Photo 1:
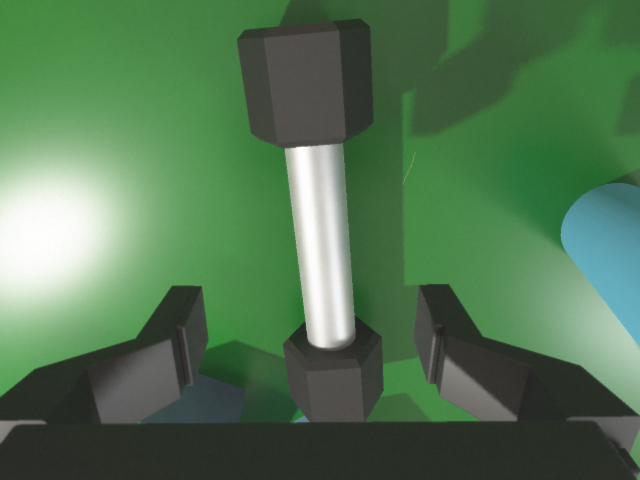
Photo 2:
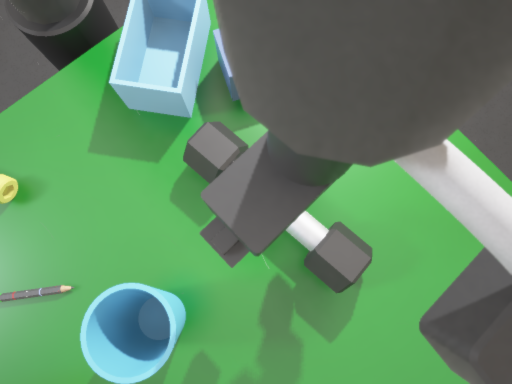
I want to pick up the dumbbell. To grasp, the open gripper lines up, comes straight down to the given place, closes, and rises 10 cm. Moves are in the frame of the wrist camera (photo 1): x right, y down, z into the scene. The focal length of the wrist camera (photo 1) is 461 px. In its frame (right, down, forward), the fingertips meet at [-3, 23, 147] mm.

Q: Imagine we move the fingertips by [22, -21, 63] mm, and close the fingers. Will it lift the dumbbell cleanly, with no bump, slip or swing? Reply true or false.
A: true

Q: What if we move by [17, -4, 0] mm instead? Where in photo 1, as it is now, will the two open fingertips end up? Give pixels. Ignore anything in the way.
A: [258, 301] and [468, 300]

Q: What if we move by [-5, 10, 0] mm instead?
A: [189, 343] and [399, 342]

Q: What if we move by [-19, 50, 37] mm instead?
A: [182, 423] and [350, 421]

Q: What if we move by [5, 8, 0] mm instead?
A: [220, 337] and [430, 336]
